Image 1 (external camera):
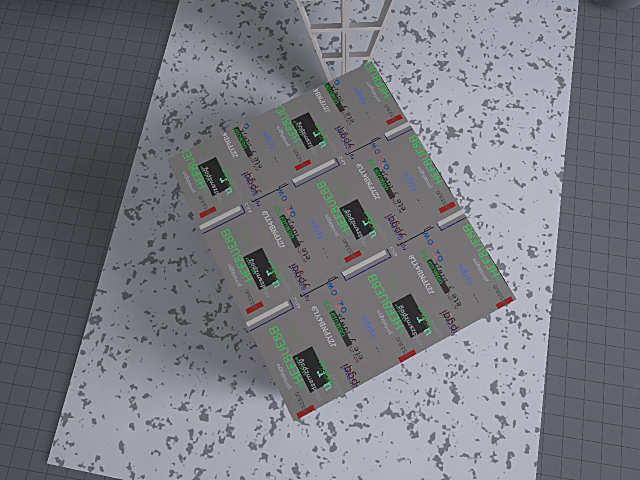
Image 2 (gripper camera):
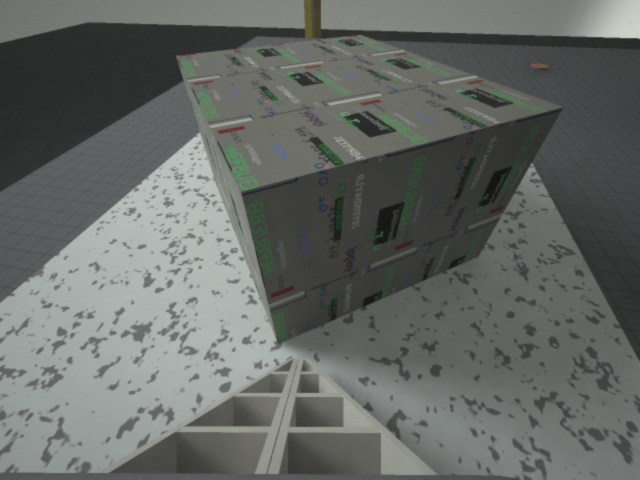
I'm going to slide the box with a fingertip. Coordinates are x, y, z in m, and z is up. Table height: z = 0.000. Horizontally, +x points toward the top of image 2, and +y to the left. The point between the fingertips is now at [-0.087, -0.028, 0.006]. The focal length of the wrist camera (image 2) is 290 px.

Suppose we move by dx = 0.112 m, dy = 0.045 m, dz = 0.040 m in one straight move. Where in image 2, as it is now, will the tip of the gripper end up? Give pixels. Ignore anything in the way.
[229, 149]

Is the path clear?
No.

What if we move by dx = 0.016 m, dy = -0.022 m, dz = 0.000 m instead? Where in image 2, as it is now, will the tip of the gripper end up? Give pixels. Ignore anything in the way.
[349, 332]
